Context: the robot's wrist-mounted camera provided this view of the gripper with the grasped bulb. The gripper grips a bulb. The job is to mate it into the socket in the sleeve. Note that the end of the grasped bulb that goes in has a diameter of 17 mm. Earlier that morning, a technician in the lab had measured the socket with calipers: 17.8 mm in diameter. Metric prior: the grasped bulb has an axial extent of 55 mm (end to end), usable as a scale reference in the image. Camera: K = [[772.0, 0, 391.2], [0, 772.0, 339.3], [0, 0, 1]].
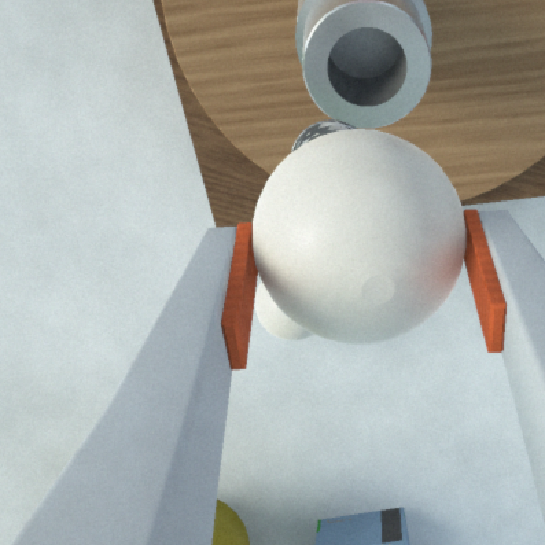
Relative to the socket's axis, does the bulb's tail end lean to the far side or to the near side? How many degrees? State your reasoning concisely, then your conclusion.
Leading end at [330, 158]
50 mm back along its center line: [372, 274]
If it were straight, that would be at [332, 309]
The difference has a component of 29.5 px to the near side
At about 5.32 px/mm, that's 29.5 / 5.32 = 5.5 mm
Its tail end leans asin(5.5 / 50) = 6° that way, so its leading end points to the far side
=> near side, 6°
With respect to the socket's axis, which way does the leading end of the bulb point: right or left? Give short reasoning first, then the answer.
Leading end at [330, 158]
50 mm back along its center line: [372, 274]
If it were straight, that would be at [332, 309]
The difference has a component of 42.5 px right
At about 6.6 px/mm, that's 42.5 / 6.6 = 6.4 mm
Its tail end leans asin(6.4 / 50) = 7° that way, so its leading end points left
=> left
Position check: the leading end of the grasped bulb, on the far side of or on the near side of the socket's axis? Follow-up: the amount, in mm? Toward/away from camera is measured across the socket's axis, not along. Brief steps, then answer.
Leading end at [330, 158], socket at [367, 68]
Gap along the axis ≈ 25.9 mm
Pushed straight in, it lands at [329, 106]
Its miss has a component of 36.4 px to the far side
Scale that way ≈ 4.34 px/mm
Offset = 36.4 / 4.34 = 8.4 mm
=> far side, 8.4 mm
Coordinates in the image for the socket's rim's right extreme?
[407, 66]
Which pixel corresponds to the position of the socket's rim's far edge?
[368, 106]
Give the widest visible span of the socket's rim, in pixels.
80 px
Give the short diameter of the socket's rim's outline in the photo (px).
79 px
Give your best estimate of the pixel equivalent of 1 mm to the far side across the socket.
4.5
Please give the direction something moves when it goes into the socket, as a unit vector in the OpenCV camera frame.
[-0.07, -0.64, 0.76]
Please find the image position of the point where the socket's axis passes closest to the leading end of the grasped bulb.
[372, 117]
